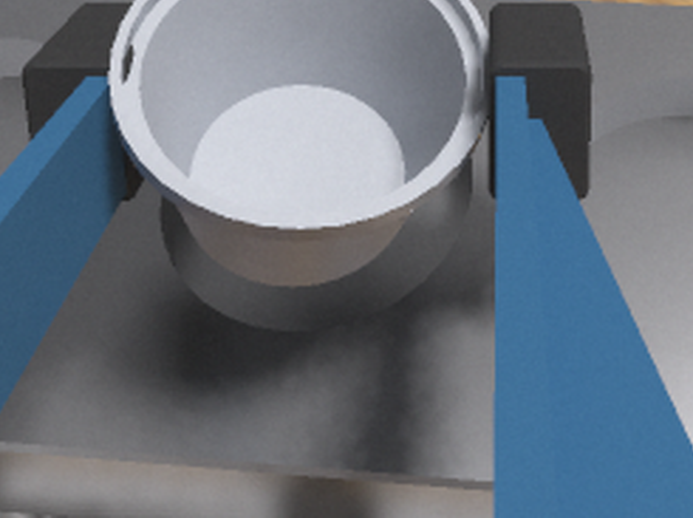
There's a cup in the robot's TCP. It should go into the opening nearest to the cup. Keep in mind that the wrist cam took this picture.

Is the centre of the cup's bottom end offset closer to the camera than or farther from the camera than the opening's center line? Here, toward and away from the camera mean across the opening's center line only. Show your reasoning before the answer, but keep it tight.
Lower end at [299, 176], opening at [318, 178]
Gap along the axis ≈ 12.1 mm
Pushed straight in, it lands at [311, 238]
Its miss has a component of 55.8 px closer to the camera
Scale that way ≈ 7.46 px/mm
Offset = 55.8 / 7.46 = 7.5 mm
=> closer
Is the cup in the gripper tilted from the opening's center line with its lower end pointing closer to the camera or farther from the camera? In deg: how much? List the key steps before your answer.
Lower end at [299, 176]
20 mm back along its center line: [309, 57]
If it were straight, that would be at [274, 54]
The difference has a component of 8.4 px closer to the camera
At about 8.02 px/mm, that's 8.4 / 8.02 = 1.0 mm
Its upper end leans asin(1.0 / 20) = 3° that way, so its lower end points farther from the camera
=> farther, 3 degrees
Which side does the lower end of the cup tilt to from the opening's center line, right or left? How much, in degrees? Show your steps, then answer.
Lower end at [299, 176]
20 mm back along its center line: [309, 57]
If it were straight, that would be at [274, 54]
The difference has a component of 33.4 px right
At about 10.77 px/mm, that's 33.4 / 10.77 = 3.1 mm
Its upper end leans asin(3.1 / 20) = 9° that way, so its lower end points left
=> left, 9 degrees
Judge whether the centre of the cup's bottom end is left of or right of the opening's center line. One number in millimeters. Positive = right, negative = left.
-2.1
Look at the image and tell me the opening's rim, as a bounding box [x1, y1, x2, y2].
[160, 57, 472, 330]
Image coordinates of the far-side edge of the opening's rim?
[295, 62]
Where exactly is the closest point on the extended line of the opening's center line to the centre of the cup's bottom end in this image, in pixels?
[307, 116]
